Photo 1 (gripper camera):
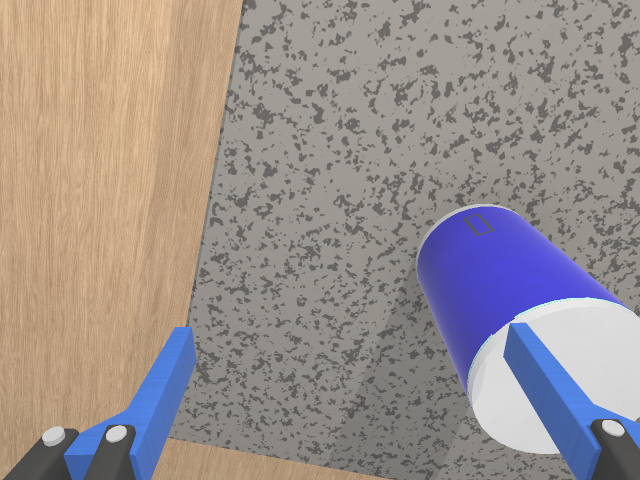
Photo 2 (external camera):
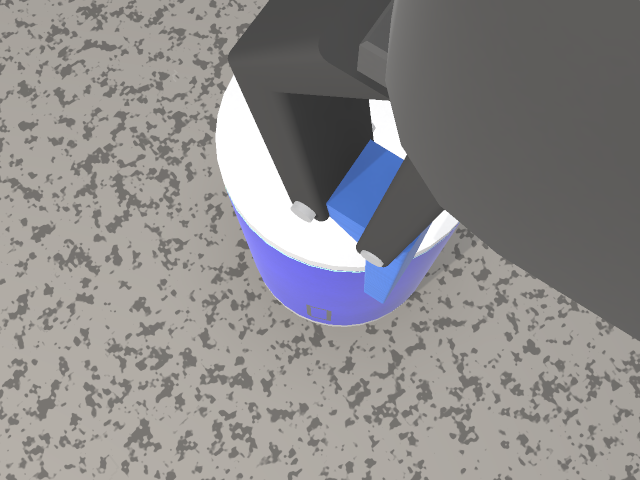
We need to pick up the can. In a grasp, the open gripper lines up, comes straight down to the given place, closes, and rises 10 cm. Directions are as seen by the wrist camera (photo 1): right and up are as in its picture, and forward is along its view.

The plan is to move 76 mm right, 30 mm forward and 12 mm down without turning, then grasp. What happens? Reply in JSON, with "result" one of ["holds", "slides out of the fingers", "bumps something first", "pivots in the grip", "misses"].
{"result": "holds"}
